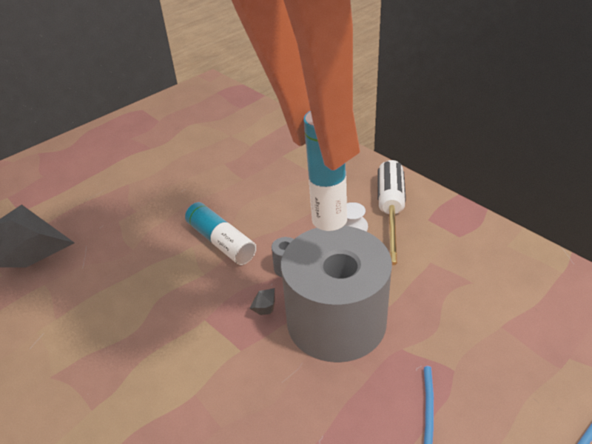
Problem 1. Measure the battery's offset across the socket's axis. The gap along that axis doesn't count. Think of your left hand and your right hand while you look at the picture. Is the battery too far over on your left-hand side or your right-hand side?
It's too far over on the left-hand side.

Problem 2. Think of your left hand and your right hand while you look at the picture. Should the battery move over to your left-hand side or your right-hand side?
It should move over to the right-hand side.

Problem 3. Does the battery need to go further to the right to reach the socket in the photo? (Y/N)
Y

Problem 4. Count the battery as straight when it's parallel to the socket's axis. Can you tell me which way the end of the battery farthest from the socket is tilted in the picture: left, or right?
Left

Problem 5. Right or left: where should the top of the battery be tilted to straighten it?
right

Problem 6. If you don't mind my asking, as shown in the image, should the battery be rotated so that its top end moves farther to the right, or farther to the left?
Its top end should move 2° farther to the right.

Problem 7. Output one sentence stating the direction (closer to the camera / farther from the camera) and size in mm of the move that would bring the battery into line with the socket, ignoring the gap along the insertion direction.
Move it 2.3 mm closer to the camera.
